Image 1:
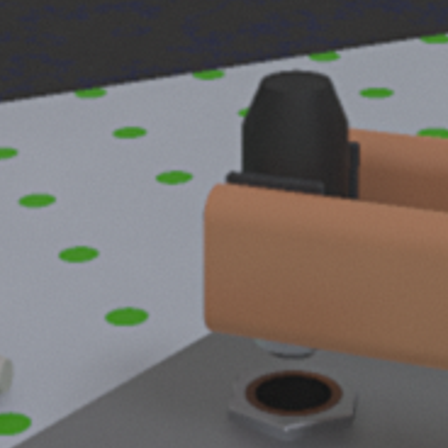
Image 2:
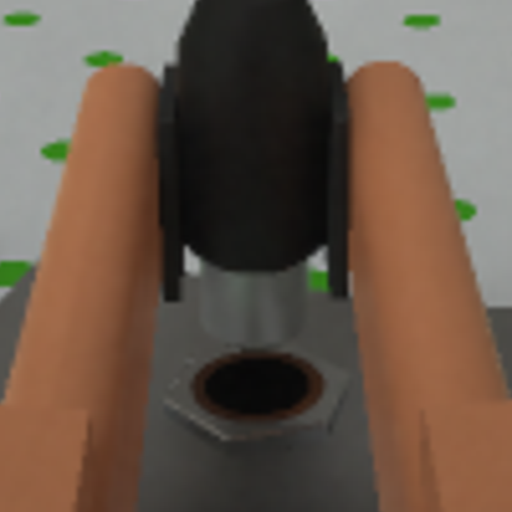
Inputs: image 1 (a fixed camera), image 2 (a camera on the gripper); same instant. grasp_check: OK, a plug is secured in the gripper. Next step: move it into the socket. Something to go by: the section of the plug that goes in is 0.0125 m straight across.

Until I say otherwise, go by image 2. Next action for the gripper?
It's lined up and straight, so slide it straight in.
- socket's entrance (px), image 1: (293, 393)
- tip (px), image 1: (292, 347)
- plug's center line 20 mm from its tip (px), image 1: (293, 234)
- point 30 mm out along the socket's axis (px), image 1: (291, 224)
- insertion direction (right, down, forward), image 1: [0.07, 0.91, 0.41]
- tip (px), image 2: (255, 330)
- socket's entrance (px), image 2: (257, 385)
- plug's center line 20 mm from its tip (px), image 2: (254, 189)
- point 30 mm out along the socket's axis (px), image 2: (251, 175)
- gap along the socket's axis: 8.4 mm
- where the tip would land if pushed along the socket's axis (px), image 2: (257, 385)
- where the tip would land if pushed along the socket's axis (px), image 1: (292, 392)
